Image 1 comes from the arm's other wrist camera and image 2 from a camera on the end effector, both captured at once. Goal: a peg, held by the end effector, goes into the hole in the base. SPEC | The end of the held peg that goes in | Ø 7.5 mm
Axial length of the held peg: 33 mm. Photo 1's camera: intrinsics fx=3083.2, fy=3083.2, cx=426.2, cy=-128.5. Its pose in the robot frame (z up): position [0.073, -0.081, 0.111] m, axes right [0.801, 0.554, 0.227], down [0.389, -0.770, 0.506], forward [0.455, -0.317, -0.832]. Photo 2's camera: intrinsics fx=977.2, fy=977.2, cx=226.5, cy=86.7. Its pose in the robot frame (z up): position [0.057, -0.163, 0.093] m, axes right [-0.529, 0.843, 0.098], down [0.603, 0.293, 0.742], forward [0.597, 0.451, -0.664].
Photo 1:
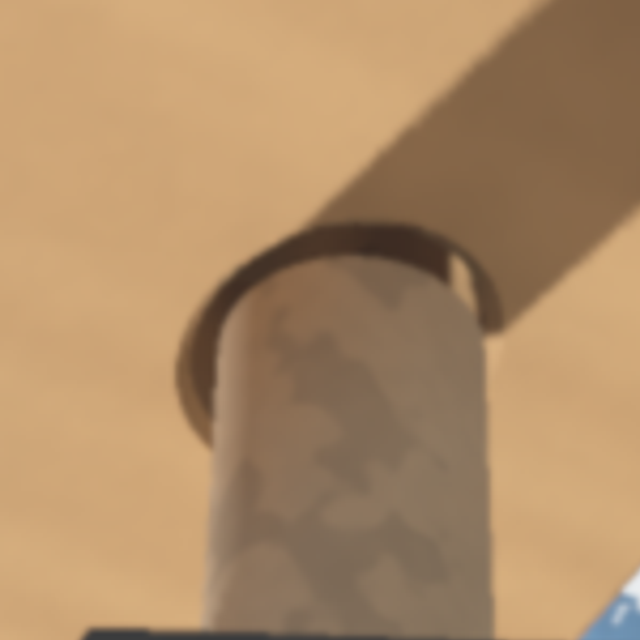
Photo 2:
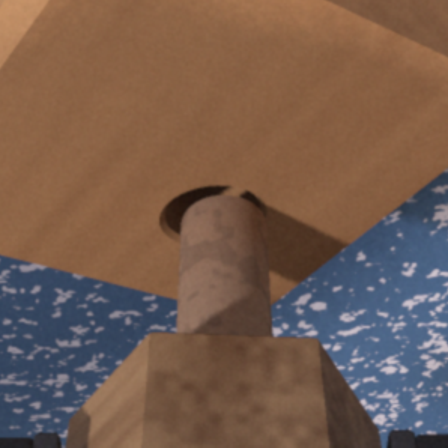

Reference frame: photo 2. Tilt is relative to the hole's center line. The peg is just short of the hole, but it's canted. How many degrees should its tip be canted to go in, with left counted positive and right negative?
+4°

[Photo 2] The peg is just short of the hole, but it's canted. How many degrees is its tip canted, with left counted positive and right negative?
-4°

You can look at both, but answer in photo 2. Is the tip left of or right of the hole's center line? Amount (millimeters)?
right, 0.8 mm

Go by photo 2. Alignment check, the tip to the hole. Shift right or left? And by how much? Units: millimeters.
left, 0.8 mm

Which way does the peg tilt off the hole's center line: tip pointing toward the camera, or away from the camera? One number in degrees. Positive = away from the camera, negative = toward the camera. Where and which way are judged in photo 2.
13

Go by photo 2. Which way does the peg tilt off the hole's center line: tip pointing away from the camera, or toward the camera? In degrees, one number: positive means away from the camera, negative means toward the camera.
13
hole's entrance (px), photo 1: (341, 354)
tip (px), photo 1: (352, 354)
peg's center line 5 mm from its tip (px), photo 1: (350, 486)
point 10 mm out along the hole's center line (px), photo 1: (420, 599)
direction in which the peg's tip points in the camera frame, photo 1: [-0.01, -0.58, 0.81]
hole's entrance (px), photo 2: (213, 217)
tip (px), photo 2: (223, 227)
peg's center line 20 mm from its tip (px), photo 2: (225, 422)
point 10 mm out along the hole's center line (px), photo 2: (224, 318)
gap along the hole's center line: 1.0 mm
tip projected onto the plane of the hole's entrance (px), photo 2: (222, 217)
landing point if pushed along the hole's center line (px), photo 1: (345, 332)
